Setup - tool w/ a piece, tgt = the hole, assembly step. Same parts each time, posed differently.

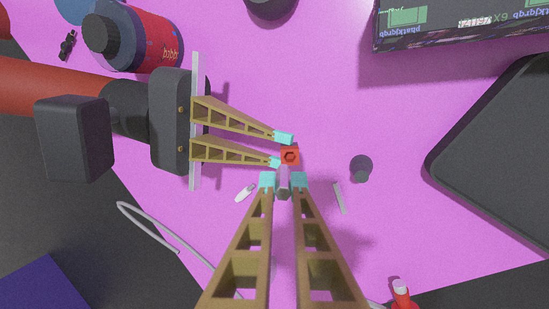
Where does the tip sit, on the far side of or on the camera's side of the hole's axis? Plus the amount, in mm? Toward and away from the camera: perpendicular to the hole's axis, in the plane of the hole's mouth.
Camera's side, 1 mm
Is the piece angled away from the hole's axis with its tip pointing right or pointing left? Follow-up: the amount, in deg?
0°
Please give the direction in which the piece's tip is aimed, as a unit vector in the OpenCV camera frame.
[0.04, -0.28, 0.96]

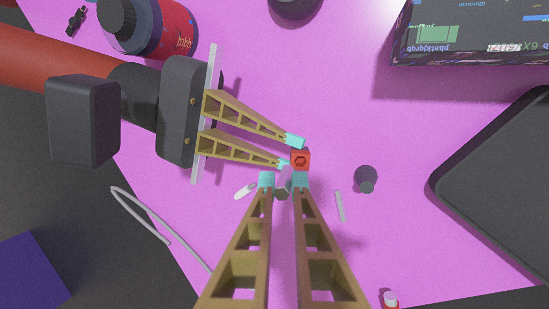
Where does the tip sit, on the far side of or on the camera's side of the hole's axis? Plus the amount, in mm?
Camera's side, 5 mm
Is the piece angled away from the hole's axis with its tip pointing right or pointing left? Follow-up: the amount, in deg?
Right, 5°
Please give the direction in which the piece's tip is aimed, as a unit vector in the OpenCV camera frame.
[0.14, -0.28, 0.95]

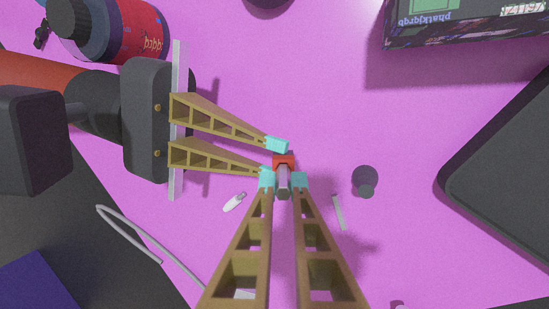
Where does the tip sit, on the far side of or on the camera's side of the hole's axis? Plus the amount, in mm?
0 mm
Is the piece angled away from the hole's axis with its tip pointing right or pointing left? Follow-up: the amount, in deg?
0°
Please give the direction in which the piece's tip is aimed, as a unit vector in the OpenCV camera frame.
[0.04, -0.28, 0.96]
